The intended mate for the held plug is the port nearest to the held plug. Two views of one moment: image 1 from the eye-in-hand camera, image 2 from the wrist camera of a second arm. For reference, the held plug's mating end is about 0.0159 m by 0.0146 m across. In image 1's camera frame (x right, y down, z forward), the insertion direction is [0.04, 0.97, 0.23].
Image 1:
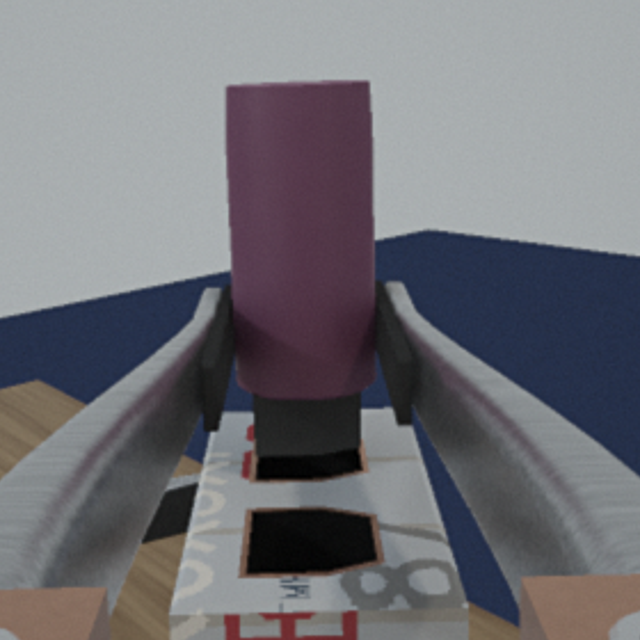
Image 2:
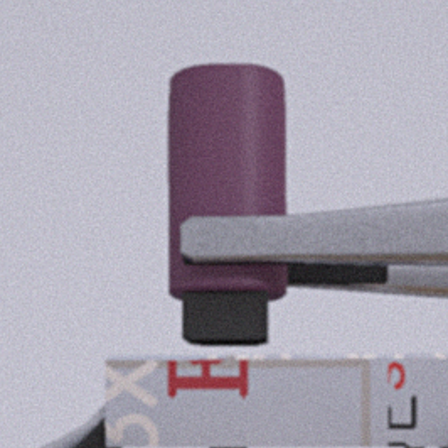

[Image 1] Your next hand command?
It's lined up and straight, so slide it straight in.
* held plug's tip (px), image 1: (308, 434)
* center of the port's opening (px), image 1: (308, 456)
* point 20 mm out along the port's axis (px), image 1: (304, 322)
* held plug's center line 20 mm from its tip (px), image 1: (303, 298)
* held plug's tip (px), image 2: (227, 343)
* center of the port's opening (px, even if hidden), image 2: (227, 360)
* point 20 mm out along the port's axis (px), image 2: (227, 256)
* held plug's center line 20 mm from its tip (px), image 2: (227, 239)
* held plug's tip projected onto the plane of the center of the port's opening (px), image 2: (227, 360)
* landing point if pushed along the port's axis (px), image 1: (308, 456)
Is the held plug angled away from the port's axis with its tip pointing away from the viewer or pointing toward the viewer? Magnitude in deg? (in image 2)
0°
